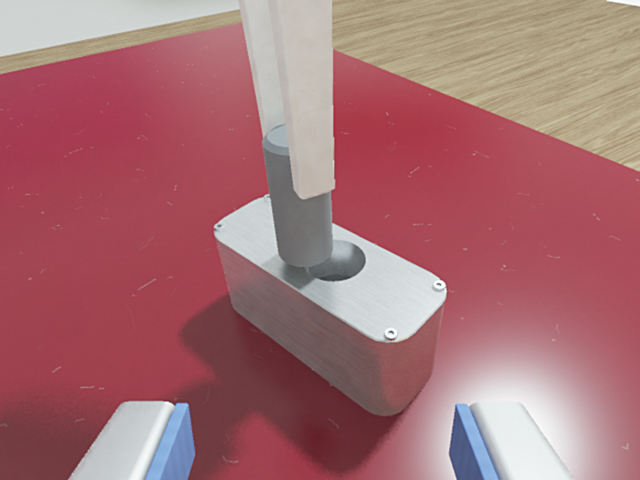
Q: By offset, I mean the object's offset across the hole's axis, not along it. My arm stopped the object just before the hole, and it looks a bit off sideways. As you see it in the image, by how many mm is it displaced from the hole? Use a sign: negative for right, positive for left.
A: +11.8 mm
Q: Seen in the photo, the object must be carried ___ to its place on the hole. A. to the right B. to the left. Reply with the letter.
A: A
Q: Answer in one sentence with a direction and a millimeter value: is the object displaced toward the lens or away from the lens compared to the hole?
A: It is displaced 2.0 mm away from the lens.
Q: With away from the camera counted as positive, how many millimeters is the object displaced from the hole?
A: 2.0 mm
